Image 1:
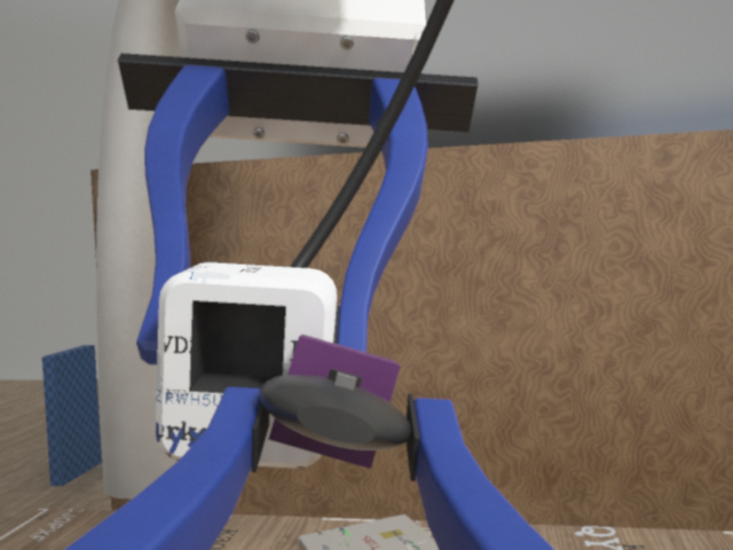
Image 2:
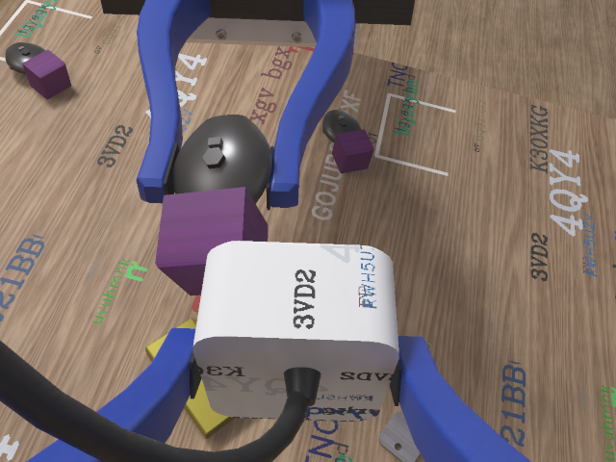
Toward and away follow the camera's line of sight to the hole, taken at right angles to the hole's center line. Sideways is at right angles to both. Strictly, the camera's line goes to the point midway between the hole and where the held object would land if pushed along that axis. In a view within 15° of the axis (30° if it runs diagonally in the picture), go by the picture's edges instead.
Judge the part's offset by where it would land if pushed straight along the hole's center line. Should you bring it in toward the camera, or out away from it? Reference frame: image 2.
In toward the camera
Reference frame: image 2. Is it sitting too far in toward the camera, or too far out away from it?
Too far out away from it
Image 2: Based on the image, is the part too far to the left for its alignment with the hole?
Yes
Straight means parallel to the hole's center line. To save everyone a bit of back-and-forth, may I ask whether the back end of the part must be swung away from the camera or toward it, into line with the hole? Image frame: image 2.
Away
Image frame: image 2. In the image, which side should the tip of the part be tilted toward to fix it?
Left
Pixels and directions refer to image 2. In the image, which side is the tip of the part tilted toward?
Right
